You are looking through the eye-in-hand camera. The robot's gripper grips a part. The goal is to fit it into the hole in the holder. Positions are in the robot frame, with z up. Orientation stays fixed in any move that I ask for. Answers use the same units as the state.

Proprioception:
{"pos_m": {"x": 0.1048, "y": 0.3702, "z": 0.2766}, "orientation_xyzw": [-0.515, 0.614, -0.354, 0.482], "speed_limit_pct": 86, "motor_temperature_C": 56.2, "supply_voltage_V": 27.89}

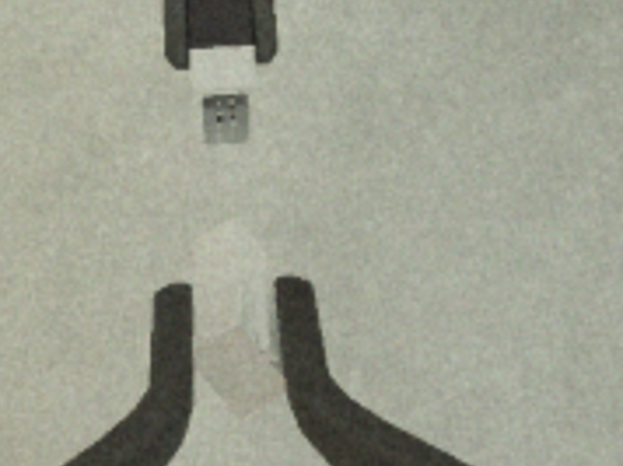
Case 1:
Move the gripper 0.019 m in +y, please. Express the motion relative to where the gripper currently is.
{"x": 0.0000, "y": 0.0190, "z": 0.0000}
